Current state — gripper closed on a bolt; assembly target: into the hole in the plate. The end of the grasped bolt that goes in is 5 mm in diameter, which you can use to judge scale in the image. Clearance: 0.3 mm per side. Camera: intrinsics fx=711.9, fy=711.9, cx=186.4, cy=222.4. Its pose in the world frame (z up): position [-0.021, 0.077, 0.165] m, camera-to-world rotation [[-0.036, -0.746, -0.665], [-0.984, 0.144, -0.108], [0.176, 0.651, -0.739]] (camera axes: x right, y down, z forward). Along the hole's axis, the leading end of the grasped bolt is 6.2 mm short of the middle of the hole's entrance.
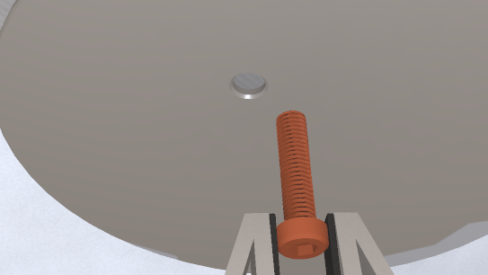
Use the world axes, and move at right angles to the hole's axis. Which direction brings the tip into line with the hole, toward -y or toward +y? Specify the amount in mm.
7 mm +y
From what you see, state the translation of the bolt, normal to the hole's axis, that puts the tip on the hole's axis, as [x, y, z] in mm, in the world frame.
[0.6, 7.0, -2.0]
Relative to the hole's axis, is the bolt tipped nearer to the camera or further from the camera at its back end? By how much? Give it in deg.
1° further
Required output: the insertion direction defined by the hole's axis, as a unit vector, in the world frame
[0.31, -0.28, -0.91]
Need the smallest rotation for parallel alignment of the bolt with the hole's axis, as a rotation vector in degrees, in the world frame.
[-6, 0, -2]
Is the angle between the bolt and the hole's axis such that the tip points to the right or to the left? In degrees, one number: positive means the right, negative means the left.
-6
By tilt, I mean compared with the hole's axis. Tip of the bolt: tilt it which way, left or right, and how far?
6° to the right
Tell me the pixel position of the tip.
(290, 119)
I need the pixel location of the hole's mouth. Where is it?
(248, 86)
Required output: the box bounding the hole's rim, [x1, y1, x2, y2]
[232, 74, 265, 97]
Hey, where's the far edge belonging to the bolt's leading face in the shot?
(289, 128)
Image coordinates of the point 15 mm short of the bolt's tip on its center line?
(297, 196)
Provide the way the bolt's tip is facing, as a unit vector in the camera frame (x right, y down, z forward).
[0.00, -0.87, 0.50]
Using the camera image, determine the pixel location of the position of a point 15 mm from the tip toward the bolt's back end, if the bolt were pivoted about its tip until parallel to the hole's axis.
(287, 195)
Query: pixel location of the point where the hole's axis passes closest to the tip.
(246, 115)
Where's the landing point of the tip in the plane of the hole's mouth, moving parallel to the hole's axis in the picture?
(292, 90)
